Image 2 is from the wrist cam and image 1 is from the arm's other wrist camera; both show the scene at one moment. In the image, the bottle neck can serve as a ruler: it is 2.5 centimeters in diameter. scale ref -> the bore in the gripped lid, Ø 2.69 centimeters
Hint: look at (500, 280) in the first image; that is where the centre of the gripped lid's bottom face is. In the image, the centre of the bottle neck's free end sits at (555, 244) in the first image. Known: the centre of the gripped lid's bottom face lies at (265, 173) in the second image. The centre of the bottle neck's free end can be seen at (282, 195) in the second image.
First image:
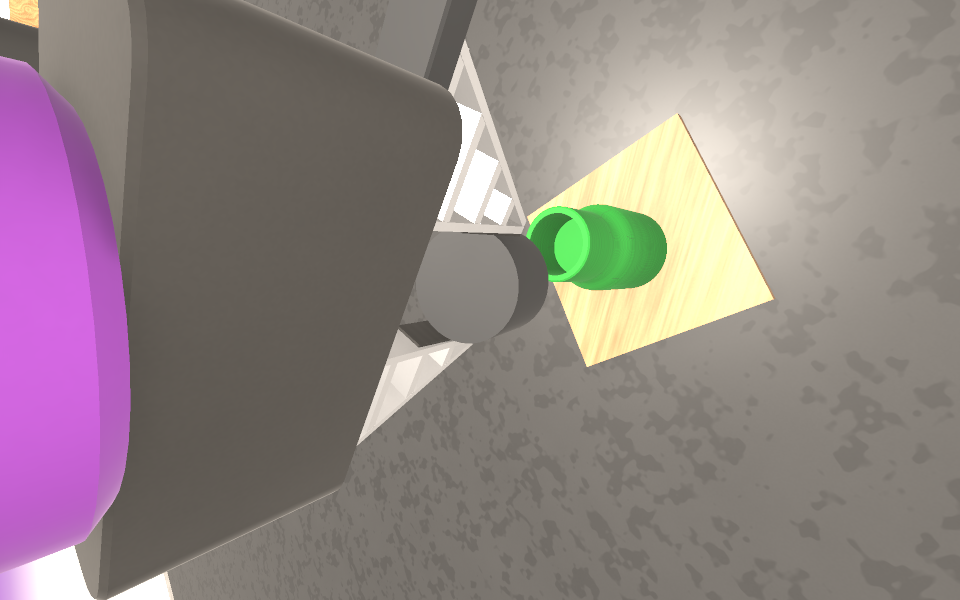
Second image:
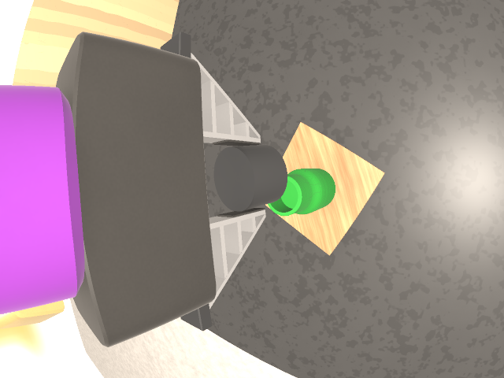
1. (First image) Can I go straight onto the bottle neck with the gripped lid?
No. Tilt the gripped lid's back end 14° to the far side, pivoting on its leading end. Shift the gripped lid 1.19 cm toward the top of the picture and 0.70 cm to the near side. Then push it straight on.
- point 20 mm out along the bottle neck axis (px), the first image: (518, 241)
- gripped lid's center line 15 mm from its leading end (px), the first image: (477, 283)
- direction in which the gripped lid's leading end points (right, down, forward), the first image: [0.47, -0.10, 0.88]
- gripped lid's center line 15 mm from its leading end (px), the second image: (244, 177)
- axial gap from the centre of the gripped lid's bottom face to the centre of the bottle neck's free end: 1.93 cm
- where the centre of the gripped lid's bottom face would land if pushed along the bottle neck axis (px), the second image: (282, 173)
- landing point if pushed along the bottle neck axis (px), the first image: (536, 279)
